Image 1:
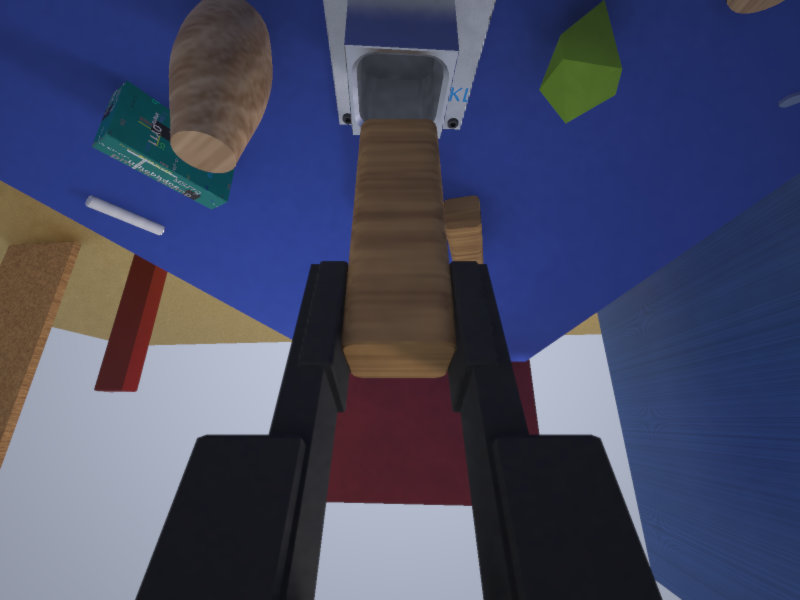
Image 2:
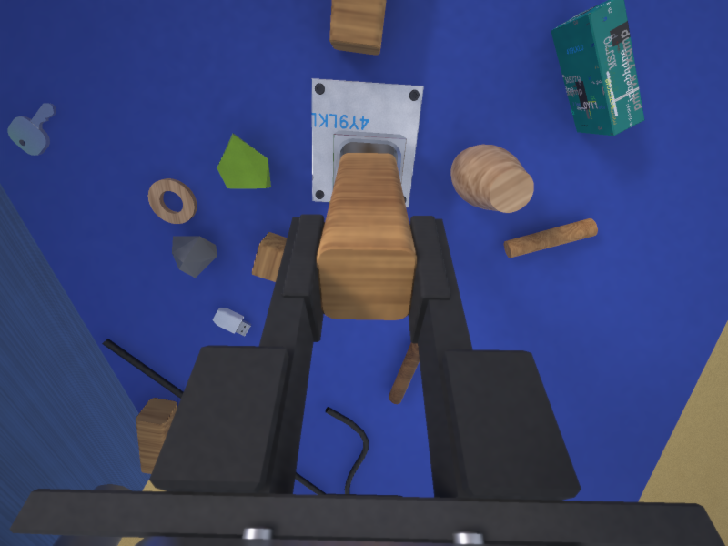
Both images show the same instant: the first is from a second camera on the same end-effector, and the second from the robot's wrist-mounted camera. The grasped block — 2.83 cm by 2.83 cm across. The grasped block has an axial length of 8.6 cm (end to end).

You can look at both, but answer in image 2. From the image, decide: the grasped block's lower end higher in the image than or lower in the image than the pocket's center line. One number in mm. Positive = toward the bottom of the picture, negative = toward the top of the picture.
-1.3
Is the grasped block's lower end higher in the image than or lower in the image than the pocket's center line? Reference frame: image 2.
Higher
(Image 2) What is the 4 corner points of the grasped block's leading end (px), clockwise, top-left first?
(340, 153), (395, 154), (392, 204), (342, 204)
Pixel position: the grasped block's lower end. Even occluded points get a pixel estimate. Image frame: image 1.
(398, 151)
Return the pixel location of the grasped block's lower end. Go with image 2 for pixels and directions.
(367, 180)
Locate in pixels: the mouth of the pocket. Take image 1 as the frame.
(399, 98)
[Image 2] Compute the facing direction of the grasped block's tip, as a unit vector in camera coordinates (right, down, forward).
[0.02, -0.59, 0.81]
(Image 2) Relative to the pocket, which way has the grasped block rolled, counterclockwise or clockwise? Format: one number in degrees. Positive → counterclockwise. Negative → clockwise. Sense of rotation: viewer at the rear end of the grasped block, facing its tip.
3.1
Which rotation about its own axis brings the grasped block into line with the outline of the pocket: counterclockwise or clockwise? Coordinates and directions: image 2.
Clockwise
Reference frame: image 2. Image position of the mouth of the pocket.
(367, 173)
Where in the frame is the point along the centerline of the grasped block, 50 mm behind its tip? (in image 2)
(367, 228)
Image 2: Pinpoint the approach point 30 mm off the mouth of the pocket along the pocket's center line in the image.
(367, 184)
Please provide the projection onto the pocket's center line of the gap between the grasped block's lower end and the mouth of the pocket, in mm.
26.3 mm
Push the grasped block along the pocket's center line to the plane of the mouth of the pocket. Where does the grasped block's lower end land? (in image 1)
(398, 101)
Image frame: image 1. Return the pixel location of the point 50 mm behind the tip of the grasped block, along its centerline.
(398, 254)
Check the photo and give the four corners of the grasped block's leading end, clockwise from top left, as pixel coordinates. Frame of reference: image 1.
(361, 119), (436, 119), (430, 178), (367, 178)
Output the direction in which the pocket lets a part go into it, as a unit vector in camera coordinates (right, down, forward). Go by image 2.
[0.02, -0.44, 0.90]
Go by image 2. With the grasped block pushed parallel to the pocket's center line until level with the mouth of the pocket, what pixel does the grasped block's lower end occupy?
(367, 171)
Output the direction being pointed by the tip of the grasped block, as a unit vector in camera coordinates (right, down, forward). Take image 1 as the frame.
[0.00, -0.86, 0.51]
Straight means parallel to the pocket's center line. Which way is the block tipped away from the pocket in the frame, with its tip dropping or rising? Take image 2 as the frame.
rising
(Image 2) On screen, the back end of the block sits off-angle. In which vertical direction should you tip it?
Up
